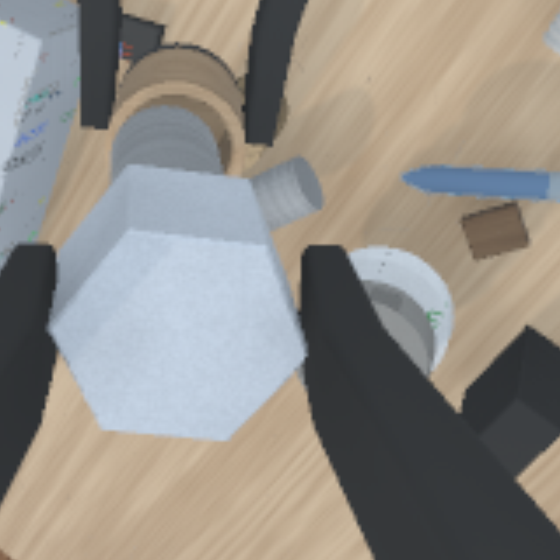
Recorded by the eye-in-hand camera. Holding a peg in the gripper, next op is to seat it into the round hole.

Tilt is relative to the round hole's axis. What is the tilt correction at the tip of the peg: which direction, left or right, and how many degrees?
Right, 4°
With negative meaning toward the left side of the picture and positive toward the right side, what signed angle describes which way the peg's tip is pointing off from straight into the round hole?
-4°
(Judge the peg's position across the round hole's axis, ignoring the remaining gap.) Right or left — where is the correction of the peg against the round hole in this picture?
Right
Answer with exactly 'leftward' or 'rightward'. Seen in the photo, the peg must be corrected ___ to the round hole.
rightward
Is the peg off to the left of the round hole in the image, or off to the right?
It's off to the left.
